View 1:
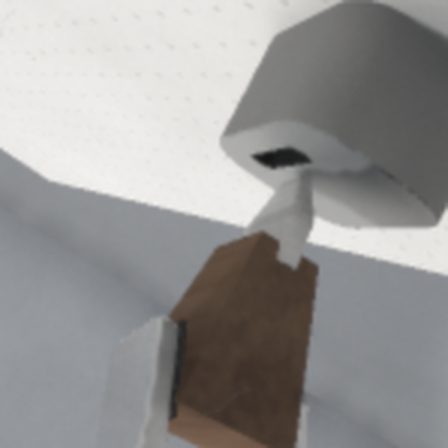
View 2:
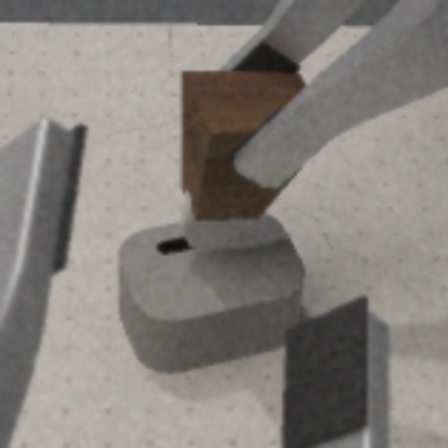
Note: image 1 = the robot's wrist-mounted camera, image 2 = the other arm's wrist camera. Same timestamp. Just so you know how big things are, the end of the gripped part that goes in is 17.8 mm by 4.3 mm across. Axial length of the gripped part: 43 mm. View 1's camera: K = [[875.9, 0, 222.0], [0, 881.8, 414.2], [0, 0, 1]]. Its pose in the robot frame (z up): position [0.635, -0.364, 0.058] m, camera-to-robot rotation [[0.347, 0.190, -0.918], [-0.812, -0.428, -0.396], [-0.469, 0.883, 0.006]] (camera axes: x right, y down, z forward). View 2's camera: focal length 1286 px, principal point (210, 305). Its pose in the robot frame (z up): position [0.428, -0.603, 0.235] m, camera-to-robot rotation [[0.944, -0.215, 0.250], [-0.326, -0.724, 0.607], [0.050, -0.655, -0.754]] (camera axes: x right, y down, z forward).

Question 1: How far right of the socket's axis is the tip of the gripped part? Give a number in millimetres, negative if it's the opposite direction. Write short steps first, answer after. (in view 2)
Leading end at (204, 245), socket at (193, 241)
Gap along the axis ≈ 2.0 mm
Pushed straight in, it lands at (204, 251)
Its miss has a component of 11.5 px right
Scale that way ≈ 4.31 px/mm
Offset = 11.5 / 4.31 = 2.7 mm
Final answer: 2.7
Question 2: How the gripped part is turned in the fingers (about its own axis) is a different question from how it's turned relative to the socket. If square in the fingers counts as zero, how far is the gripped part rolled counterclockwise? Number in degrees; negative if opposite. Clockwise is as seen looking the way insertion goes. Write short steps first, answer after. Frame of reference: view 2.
Across its leading end, its midline runs from (190, 246) to (219, 244)
Square in the fingers, that would run from (189, 244) to (219, 246)
So it's rolled about 10° counterclockwise
Final answer: 10
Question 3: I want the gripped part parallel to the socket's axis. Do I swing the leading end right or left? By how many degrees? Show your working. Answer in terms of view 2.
Leading end at (204, 245)
30 mm back along its center line: (240, 147)
If it were straight, that would be at (211, 148)
The difference has a component of 28.7 px right
At about 4.69 px/mm, that's 28.7 / 4.69 = 6.1 mm
Its rear end leans asin(6.1 / 30) = 12° that way, so its leading end points left
Final answer: Right, 12 deg
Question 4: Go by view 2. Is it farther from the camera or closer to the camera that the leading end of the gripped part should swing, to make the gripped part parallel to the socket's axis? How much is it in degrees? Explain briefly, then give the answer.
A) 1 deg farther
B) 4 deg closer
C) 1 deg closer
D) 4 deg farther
If it were straight, the gripped part would be seen about 44° from end-on
It's seen about 48° from end-on
Its rear end leans 48 - 44 = 4° farther from the camera, so its leading end points closer to the camera
Final answer: D
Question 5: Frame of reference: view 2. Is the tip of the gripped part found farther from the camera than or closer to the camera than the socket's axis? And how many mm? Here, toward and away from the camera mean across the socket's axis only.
Closer, 2.9 mm
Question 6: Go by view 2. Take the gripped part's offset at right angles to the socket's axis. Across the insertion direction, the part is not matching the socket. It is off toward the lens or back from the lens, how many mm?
Toward the lens, 2.9 mm.
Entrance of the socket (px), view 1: (280, 158)
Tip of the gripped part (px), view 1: (296, 181)
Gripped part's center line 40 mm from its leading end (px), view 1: (202, 413)
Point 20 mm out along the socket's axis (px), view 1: (221, 271)
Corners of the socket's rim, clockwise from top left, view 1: (247, 155), (292, 145), (316, 162), (269, 169)
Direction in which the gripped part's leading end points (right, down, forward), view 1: [0.37, -0.91, 0.18]
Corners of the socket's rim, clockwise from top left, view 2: (154, 242), (226, 227), (233, 240), (159, 256)
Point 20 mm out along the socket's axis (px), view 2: (197, 179)
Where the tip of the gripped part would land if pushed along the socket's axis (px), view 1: (302, 170)
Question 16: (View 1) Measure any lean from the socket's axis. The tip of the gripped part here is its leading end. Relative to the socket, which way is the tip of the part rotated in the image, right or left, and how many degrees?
Left, 5 degrees
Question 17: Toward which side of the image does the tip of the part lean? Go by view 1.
Left
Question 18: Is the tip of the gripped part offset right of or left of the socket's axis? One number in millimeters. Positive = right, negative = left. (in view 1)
3.9
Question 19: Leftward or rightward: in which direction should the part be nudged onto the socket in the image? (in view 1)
Leftward
